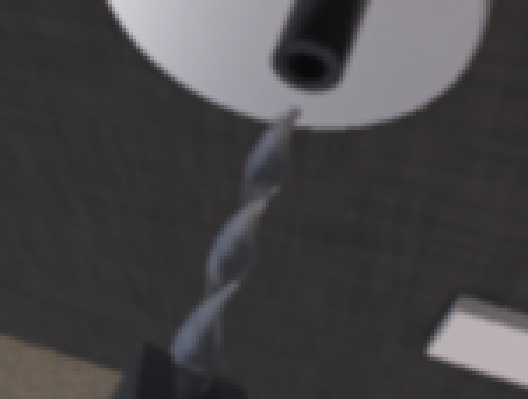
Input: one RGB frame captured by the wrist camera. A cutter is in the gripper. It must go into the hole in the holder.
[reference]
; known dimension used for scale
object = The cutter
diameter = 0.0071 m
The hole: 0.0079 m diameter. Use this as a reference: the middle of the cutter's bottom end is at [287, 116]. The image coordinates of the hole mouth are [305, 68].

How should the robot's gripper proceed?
It's lined up and straight, so slide it straight in.
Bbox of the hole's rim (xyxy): [284, 53, 327, 83]
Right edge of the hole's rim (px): [326, 75]
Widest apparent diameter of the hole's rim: 43 px
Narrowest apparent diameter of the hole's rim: 28 px
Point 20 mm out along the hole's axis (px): [272, 157]
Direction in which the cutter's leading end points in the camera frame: [0.38, -0.87, 0.30]
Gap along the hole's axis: 0.0111 m
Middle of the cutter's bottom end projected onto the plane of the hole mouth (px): [306, 67]
